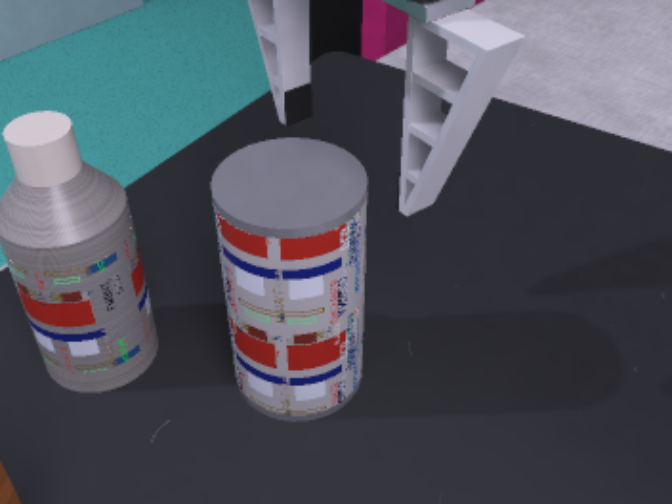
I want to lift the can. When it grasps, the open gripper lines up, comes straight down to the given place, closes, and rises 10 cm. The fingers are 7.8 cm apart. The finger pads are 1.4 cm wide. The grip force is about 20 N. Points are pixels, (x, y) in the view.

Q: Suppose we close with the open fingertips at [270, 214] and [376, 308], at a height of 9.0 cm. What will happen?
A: A finger hits the can on the way in.
